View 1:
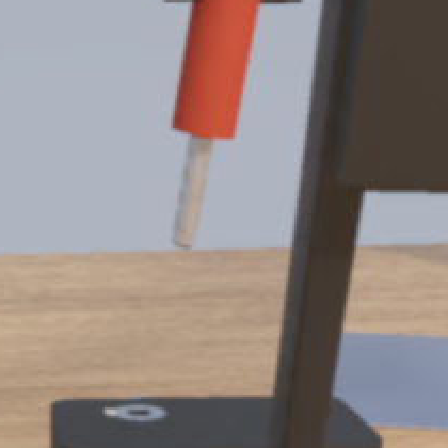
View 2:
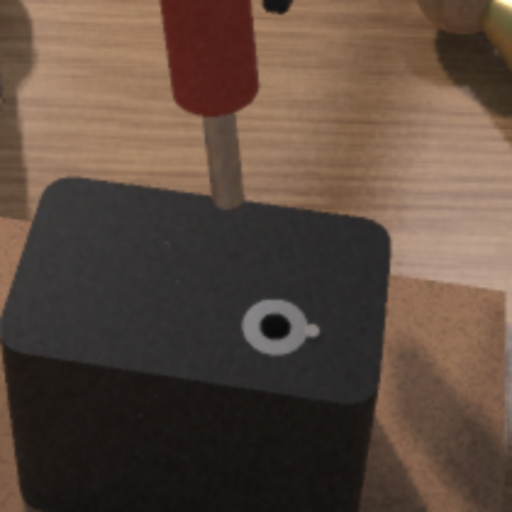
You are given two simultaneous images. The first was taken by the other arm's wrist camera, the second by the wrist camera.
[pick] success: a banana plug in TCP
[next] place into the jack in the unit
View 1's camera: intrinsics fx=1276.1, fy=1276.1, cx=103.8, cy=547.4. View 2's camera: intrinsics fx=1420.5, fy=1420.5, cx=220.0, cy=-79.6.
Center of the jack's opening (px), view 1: (139, 412)
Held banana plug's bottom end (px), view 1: (182, 245)
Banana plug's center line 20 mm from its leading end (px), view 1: (205, 119)
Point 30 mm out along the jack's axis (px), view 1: (143, 231)
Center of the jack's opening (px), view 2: (275, 326)
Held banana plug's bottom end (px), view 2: (228, 201)
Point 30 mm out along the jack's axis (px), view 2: (286, 182)
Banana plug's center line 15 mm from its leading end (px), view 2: (217, 107)
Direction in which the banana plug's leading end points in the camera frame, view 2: [0.09, 0.84, 0.54]
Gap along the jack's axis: 27.5 mm
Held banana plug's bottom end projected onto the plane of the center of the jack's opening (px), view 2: (223, 332)
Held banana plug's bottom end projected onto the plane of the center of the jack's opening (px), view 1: (176, 408)
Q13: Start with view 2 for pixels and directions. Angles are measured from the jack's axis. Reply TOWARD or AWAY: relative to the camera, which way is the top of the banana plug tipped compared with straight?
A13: AWAY
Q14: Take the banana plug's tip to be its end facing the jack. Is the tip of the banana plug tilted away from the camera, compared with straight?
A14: No
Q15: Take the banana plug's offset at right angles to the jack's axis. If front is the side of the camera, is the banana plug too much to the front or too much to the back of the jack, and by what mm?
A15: Too much to the front, 1.5 mm.
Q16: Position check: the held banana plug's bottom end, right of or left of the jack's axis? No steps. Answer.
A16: Left
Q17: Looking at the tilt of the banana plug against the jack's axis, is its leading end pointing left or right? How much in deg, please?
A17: 7 deg right
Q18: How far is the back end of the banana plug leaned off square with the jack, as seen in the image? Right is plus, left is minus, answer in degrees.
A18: -7°
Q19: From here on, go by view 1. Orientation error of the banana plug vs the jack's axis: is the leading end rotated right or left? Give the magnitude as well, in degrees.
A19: 8 deg left
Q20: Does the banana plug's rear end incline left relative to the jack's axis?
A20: No
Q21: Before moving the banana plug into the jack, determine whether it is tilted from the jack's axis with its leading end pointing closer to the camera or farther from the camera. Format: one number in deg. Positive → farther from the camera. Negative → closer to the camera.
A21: 4
